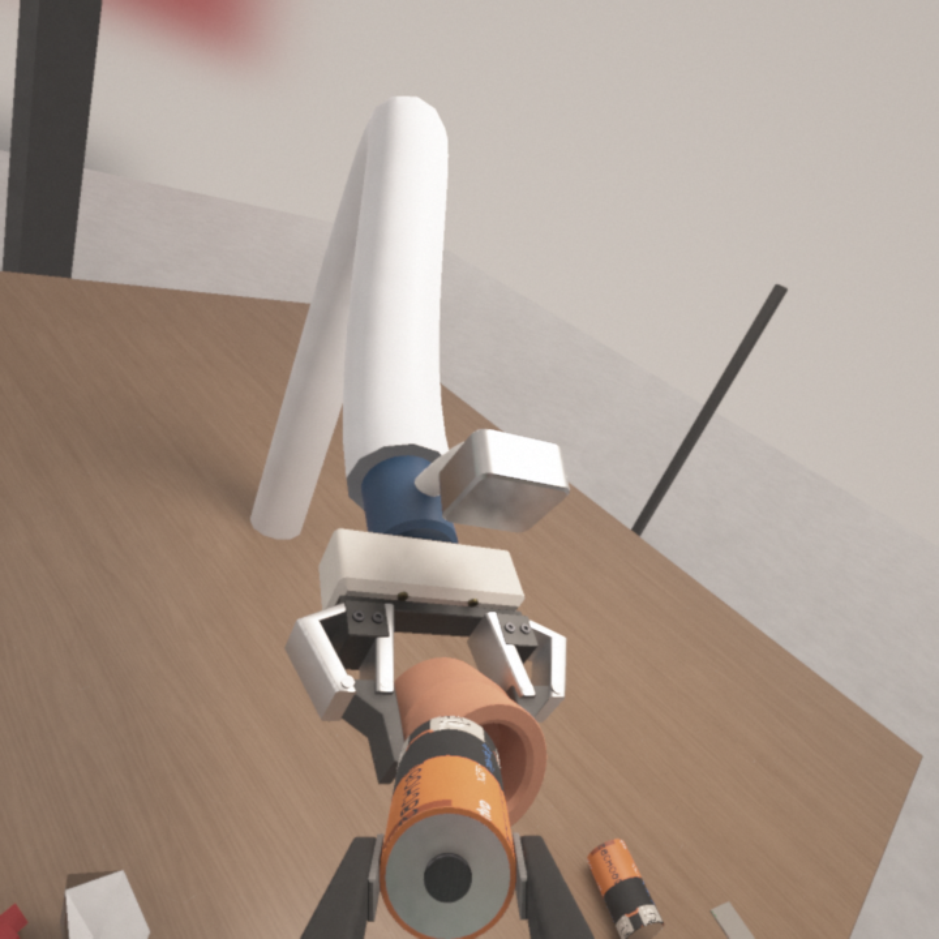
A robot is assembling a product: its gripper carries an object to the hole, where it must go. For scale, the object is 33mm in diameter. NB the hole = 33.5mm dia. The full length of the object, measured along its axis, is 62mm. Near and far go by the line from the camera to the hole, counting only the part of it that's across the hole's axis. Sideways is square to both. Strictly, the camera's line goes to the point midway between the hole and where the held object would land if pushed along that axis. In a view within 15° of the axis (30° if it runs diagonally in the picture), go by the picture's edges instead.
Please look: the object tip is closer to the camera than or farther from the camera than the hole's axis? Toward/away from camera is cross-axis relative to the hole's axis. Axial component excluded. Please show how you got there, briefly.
Tip at (448, 765), hole at (488, 772)
Gap along the axis ≈ 6.8 mm
Pushed straight in, it lands at (440, 756)
Its miss has a component of 46.7 px closer to the camera
Scale that way ≈ 2.42 px/mm
Offset = 46.7 / 2.42 = 19.3 mm
Final answer: Closer
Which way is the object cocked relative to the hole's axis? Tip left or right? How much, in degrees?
16° right
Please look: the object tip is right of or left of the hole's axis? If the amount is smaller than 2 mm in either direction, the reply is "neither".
Left
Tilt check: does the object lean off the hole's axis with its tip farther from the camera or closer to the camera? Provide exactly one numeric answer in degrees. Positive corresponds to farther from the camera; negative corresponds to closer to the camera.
20
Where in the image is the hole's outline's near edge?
(460, 743)
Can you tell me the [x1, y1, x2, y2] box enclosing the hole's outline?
[445, 725, 529, 819]
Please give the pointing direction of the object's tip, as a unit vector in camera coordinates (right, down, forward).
[-0.03, 0.01, 1.00]
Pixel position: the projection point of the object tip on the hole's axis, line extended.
(497, 781)
